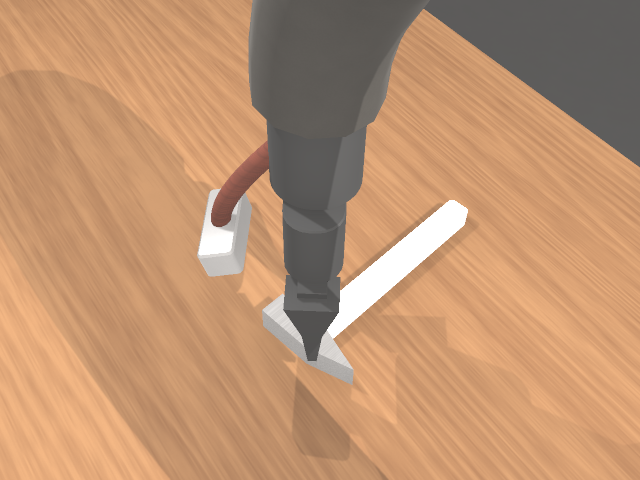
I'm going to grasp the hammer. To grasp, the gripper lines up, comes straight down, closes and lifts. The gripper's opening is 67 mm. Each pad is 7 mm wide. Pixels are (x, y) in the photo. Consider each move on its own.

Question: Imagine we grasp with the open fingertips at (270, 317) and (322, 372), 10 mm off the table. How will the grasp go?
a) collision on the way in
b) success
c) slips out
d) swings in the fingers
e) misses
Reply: a

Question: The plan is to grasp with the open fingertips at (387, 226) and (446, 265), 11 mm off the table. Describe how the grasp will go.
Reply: It swings in the fingers, since they grip too far from its center of mass.

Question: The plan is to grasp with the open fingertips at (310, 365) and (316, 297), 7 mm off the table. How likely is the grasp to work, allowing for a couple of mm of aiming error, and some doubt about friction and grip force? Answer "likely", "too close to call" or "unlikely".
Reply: too close to call

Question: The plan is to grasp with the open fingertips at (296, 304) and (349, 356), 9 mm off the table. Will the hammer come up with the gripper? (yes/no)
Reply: yes

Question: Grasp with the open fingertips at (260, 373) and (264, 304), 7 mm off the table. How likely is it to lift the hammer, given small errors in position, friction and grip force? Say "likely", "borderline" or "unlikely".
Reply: unlikely

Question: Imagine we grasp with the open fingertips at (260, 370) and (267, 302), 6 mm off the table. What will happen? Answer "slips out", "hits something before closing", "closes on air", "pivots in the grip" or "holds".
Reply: slips out

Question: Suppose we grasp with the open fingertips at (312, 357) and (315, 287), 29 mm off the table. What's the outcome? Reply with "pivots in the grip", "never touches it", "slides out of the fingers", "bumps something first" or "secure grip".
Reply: never touches it

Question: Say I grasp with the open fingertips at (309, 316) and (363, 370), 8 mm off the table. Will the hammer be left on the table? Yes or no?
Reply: No

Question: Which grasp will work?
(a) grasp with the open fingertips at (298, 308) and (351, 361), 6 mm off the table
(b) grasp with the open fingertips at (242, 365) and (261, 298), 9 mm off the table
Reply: (a)
